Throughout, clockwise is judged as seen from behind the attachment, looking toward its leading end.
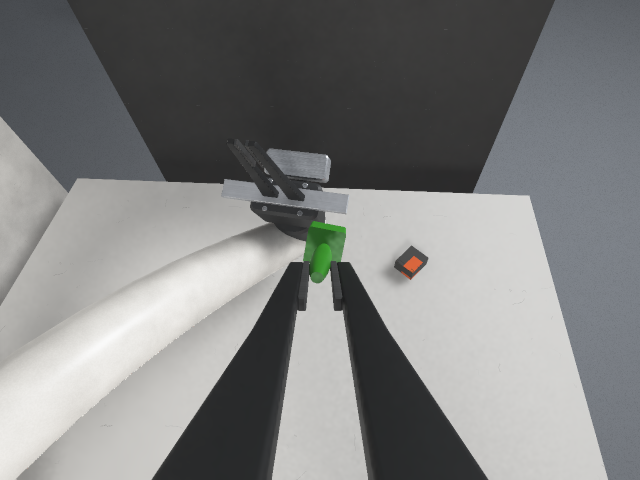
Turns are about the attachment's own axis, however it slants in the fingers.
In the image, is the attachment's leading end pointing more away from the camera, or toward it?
Away
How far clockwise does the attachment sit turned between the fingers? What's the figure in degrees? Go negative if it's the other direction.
10
